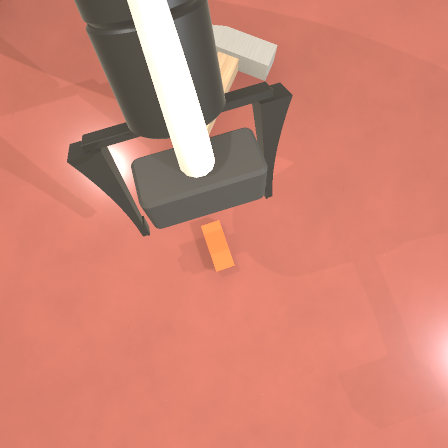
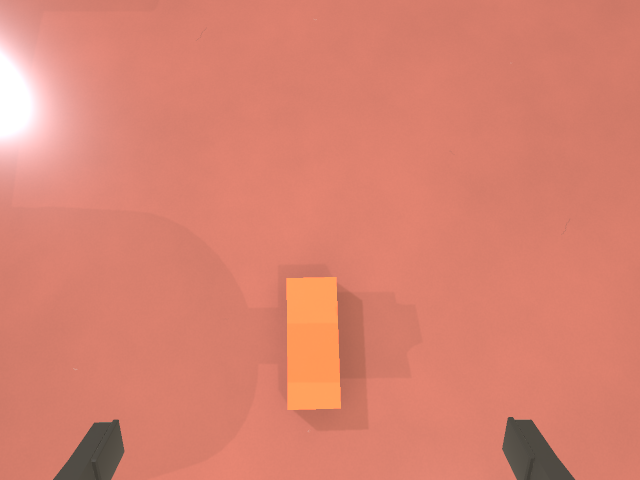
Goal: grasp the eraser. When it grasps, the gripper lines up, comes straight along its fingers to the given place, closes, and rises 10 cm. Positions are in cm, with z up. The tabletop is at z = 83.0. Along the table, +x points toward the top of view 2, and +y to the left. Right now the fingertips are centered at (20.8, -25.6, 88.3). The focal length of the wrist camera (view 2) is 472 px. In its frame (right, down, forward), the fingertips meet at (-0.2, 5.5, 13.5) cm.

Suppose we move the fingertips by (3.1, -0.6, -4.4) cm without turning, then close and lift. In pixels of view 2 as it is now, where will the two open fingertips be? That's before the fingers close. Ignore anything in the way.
(189, 331) and (467, 330)

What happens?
It's held firmly, and lifts cleanly.

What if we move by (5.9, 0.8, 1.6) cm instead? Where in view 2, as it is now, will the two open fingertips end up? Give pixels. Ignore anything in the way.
(92, 218) and (478, 218)

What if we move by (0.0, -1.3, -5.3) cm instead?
(208, 413) and (484, 412)

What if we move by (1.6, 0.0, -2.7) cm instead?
(157, 375) and (470, 373)

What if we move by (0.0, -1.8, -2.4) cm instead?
(203, 423) and (528, 421)

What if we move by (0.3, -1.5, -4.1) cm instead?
(208, 409) and (501, 407)

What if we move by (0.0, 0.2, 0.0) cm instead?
(116, 436) and (499, 434)

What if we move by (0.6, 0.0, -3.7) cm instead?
(163, 400) and (463, 399)
